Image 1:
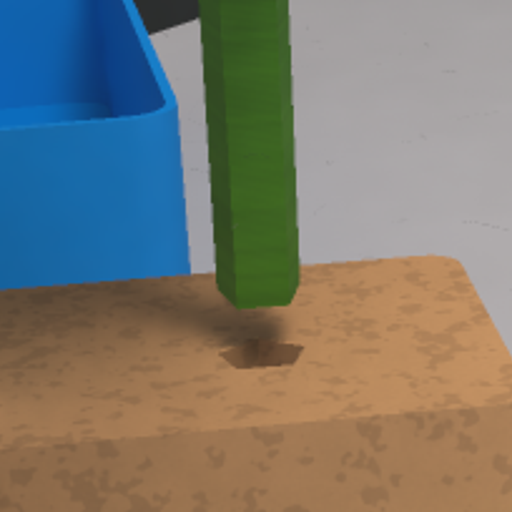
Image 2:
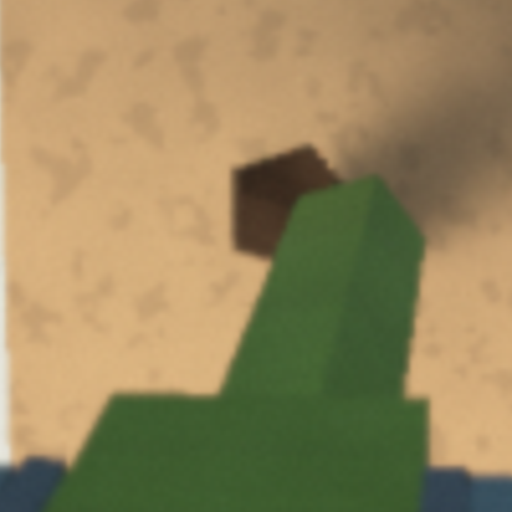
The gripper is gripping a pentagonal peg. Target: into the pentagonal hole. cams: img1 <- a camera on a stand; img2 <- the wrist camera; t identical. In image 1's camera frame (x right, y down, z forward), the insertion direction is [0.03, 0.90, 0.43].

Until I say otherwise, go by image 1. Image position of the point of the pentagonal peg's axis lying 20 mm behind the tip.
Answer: (252,151)

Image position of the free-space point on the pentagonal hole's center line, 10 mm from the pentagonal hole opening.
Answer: (257,281)

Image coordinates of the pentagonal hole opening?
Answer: (262,352)

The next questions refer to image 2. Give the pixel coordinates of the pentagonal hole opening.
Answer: (290,209)

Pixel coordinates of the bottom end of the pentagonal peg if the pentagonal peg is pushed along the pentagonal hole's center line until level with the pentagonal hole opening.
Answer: (353,215)

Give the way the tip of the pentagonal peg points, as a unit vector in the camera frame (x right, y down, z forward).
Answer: [0.04, -0.13, 0.99]

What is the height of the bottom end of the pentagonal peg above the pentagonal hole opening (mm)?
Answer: 6.6

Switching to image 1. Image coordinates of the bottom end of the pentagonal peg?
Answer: (260,291)

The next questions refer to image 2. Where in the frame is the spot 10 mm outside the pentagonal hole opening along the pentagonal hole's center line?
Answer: (289,243)

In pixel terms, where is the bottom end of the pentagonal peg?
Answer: (356,237)

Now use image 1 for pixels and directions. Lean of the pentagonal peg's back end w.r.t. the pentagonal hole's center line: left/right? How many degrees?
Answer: 1 deg right

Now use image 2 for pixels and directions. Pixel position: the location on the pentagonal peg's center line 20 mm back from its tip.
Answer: (333,321)

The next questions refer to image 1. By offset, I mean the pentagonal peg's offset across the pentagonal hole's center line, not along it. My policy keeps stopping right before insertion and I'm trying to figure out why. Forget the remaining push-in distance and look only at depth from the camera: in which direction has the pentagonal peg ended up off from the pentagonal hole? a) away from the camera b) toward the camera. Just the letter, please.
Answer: a

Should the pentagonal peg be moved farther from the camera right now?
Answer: No

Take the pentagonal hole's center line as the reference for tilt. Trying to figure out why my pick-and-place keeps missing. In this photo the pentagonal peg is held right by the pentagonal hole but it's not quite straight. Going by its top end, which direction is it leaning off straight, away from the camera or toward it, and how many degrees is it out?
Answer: Toward the camera, 6°

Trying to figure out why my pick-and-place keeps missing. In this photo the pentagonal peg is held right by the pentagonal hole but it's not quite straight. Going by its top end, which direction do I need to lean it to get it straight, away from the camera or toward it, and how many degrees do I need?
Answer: Away from the camera, 6°

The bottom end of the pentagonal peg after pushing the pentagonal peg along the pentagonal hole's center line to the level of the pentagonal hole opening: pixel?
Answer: (263,338)

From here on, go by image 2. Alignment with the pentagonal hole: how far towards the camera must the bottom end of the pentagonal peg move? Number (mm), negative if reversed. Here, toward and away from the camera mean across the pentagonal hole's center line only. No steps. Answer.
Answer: 0.9
